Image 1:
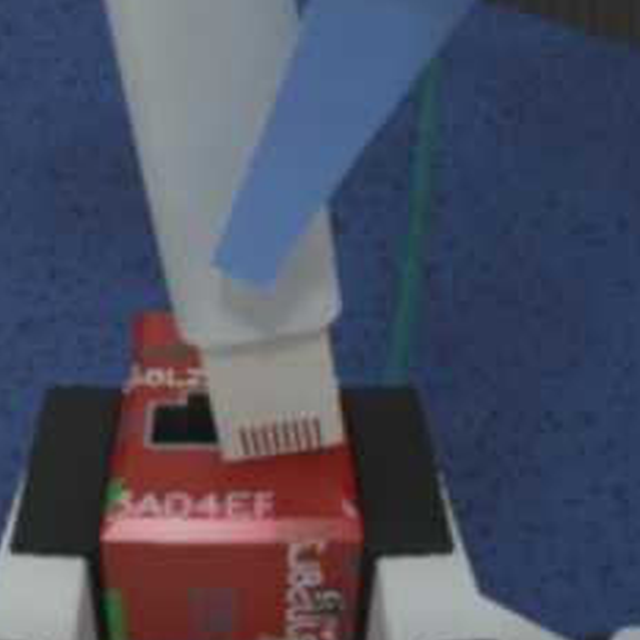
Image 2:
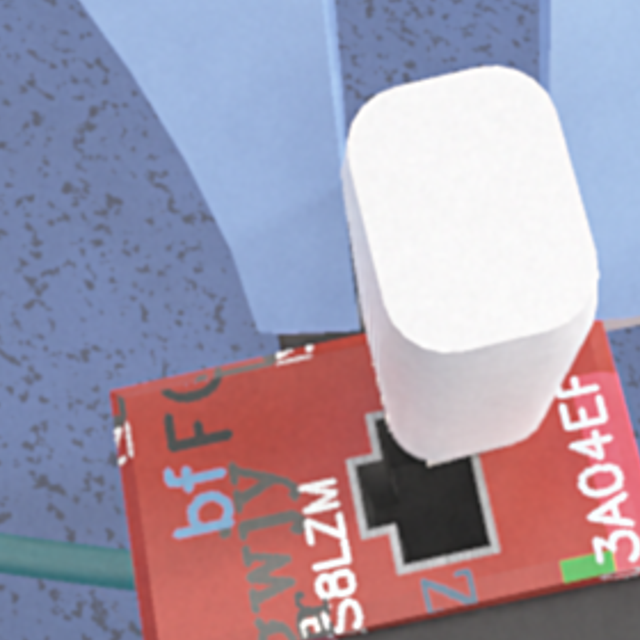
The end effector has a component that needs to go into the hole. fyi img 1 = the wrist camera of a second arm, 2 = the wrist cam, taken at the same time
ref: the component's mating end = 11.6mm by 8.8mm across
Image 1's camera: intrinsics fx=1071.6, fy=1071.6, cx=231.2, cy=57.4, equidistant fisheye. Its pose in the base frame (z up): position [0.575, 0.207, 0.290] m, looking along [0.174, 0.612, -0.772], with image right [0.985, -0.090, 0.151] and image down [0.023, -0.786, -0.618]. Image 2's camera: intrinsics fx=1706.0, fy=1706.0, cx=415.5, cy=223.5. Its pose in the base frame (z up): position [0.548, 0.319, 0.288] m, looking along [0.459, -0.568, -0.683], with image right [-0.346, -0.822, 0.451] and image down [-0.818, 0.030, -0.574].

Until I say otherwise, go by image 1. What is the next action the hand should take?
Swing the component's rear end 9° right and 3° away from the camera, pivoting on its tip. Shift the component 7.1 mm left and 2.9 mm away from the camera. Then push it straight in.
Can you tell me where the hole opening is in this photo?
(210, 424)
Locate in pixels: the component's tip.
(281, 432)
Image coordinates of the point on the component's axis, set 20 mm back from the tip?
(250, 263)
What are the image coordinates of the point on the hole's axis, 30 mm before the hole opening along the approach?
(208, 152)
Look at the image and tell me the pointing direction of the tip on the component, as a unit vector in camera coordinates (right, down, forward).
[0.16, 0.93, 0.33]
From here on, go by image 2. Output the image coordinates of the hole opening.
(431, 482)
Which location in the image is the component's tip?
(449, 385)
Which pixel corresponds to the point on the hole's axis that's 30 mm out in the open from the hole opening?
(394, 361)
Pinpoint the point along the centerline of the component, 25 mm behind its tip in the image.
(457, 325)
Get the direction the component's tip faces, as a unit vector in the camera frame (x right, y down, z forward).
[0.00, 0.25, 0.97]
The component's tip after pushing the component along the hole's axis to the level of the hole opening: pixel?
(450, 389)
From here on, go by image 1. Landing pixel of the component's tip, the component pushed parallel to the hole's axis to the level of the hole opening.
(281, 442)
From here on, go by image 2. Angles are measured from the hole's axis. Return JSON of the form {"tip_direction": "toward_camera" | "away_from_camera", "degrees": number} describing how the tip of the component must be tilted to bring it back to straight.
{"tip_direction": "toward_camera", "degrees": 10}
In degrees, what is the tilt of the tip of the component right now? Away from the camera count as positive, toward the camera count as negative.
+10°
